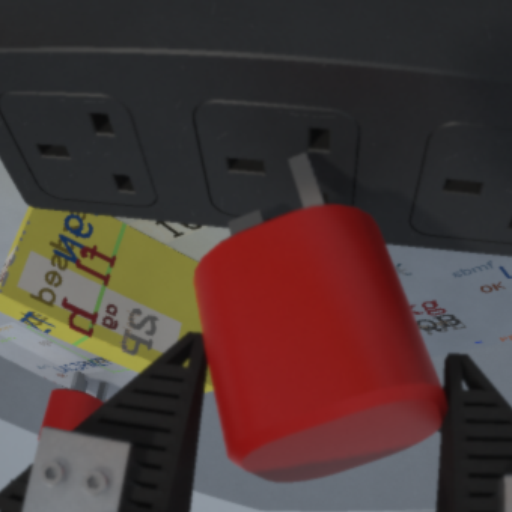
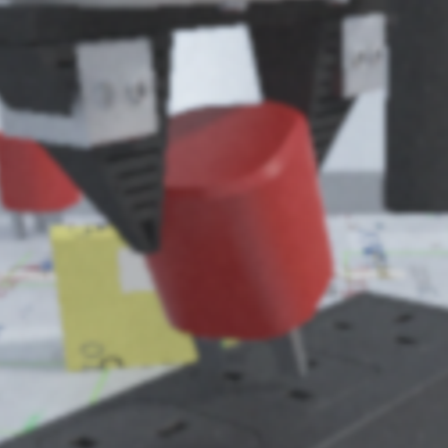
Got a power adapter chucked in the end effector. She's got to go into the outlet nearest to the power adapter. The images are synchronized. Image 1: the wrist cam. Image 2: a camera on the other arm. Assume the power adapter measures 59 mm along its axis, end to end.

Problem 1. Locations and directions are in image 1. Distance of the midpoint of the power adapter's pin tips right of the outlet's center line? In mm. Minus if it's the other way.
+1.3
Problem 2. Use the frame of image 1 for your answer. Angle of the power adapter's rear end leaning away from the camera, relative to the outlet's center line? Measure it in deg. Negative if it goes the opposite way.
-6
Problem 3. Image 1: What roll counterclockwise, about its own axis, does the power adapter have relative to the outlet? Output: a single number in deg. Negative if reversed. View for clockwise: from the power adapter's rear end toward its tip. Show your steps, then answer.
Across its tip, its midline runs from (230, 224) to (321, 188)
Matched to the outlet, that would run from (227, 216) to (323, 197)
So it's rolled about 16° counterclockwise
So: +16
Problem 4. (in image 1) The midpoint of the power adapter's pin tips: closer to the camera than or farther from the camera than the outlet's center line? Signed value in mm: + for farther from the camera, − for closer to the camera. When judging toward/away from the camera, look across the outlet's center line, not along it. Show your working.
Image 1: tip at (275, 206), outlet at (277, 169)
Image 2: tip at (267, 346), outlet at (286, 373)
Let g be the gap along the axis, d the offset away from image 1's camera, and s the offset to the right in image 1
s ≈ 1.3 mm
In image 1 it looks 8.7 mm out along the axis: 0.77 g + 0.63 d = 8.7
In image 2 it looks -5.0 mm across the axis (right is positive): -0.67 d - 0.74 s = -5.0
Solving: g = 6.4 mm, d = 6.0 mm
So: +6.0
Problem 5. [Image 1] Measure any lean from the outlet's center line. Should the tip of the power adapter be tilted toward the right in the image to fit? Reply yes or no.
yes
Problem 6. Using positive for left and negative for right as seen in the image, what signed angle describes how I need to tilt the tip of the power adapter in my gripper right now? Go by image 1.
-21°
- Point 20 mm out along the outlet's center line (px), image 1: (263, 241)
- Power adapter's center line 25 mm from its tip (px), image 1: (302, 297)
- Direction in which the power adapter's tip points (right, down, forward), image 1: [-0.25, -0.77, 0.58]
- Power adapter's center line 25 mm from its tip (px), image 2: (244, 268)
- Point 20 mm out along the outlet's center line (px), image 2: (285, 300)
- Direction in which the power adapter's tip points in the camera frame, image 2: [0.17, 0.69, 0.70]
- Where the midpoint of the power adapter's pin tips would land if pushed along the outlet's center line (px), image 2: (267, 368)
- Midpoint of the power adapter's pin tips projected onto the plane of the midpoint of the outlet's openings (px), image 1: (279, 185)
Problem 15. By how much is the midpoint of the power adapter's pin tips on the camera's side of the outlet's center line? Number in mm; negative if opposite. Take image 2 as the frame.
-3.6
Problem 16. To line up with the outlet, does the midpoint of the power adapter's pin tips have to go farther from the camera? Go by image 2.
No
